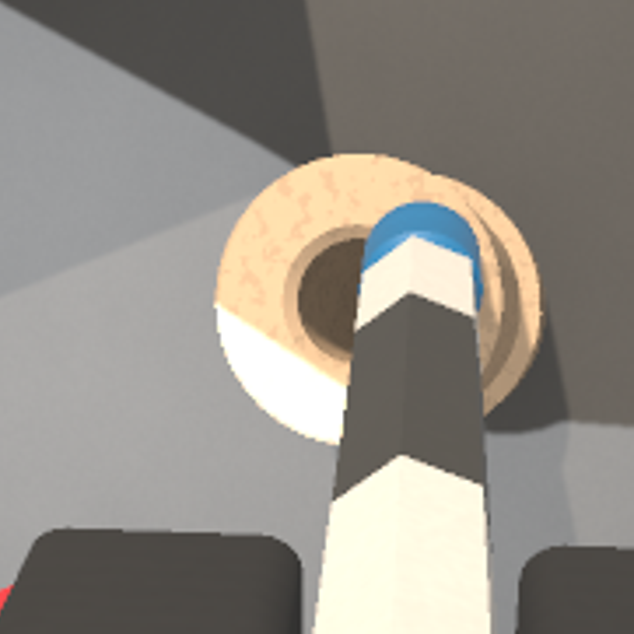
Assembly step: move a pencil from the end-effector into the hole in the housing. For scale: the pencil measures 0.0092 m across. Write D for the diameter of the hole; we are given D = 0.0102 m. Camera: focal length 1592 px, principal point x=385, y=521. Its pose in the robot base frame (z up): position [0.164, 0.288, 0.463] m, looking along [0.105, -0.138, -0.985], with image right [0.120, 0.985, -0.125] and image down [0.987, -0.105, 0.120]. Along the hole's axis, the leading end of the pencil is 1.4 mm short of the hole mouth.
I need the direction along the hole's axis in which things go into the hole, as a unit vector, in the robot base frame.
[0.00, 0.00, -1.00]
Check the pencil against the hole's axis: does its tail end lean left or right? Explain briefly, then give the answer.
Leading end at x=422, y=254
50 mm back along its center line: x=411, y=555
If it were straight, that would be at x=316, y=207
The difference has a component of 85.1 px right
At about 19.82 px/mm, that's 85.1 / 19.82 = 4.3 mm
Its tail end leans asin(4.3 / 50) = 5° that way, so its leading end points left
So: right
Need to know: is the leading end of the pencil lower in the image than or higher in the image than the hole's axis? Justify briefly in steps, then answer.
Leading end at x=422, y=254, hole at x=356, y=301
Gap along the axis ≈ 1.4 mm
Pushed straight in, it lands at x=424, y=255
Its miss has a component of 45.6 px up in the image
Scale that way ≈ 12.54 px/mm
Offset = 45.6 / 12.54 = 3.6 mm
So: higher
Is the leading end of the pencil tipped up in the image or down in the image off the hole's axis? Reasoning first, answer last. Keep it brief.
Leading end at x=422, y=254
50 mm back along its center line: x=411, y=555
If it were straight, that would be at x=316, y=207
The difference has a component of 349.7 px down in the image
At about 20.07 px/mm, that's 349.7 / 20.07 = 17.4 mm
Its tail end leans asin(17.4 / 50) = 20° that way, so its leading end points up in the image
So: up
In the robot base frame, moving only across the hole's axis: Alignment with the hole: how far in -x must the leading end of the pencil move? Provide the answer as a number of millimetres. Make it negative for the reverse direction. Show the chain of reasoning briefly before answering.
Move right ≈ -5.5 mm, along [0.12, 0.99, 0.00]
Move down in the image ≈ 3.6 mm, along [0.99, -0.12, 0.00]
x: -5.5 × 0.12 + 3.6 × 0.99 = 2.9 mm
So: -2.9
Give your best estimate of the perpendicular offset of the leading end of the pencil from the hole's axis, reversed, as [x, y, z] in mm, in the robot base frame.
[2.9, -5.9, 0.0]
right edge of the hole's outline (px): x=418, y=301
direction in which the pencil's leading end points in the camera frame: [0.03, -0.46, 0.89]
